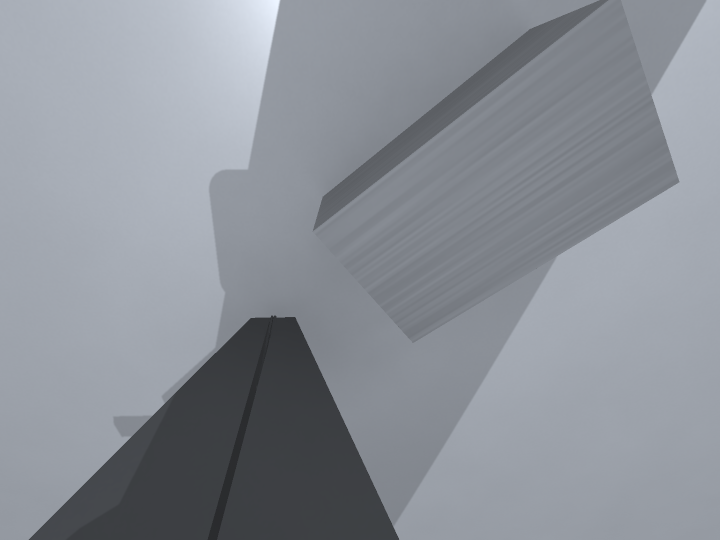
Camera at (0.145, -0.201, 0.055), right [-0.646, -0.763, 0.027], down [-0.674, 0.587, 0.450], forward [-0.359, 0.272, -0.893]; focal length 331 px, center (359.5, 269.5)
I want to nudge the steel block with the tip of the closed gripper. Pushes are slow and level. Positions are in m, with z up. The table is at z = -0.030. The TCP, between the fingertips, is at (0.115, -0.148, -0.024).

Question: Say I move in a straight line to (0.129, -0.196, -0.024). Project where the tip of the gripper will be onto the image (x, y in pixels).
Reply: (377, 179)

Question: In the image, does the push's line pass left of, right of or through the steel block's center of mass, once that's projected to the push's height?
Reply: Left of it

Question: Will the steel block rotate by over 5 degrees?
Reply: Yes.
